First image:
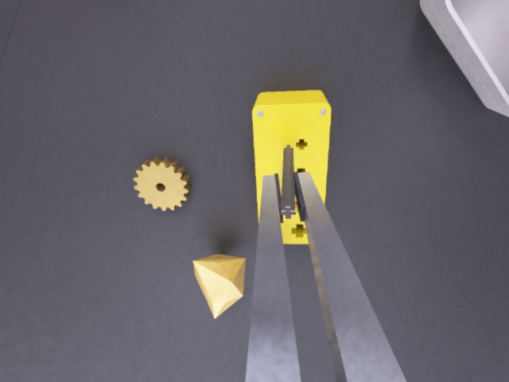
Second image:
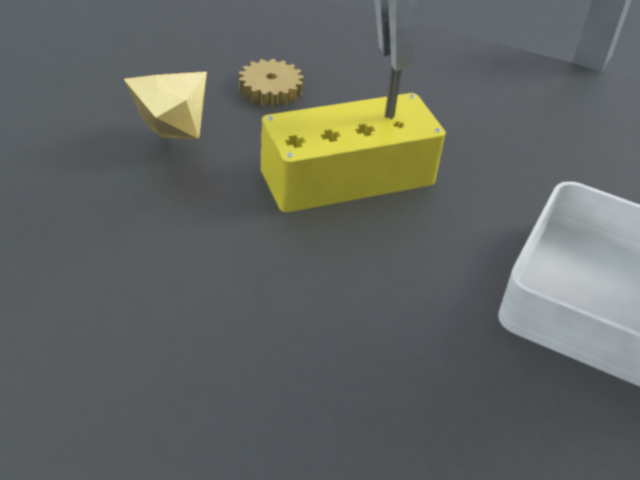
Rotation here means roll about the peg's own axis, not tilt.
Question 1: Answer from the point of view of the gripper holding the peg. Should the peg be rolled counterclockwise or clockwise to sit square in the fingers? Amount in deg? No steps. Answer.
0 degrees
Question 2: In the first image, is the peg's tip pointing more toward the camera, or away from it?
Away
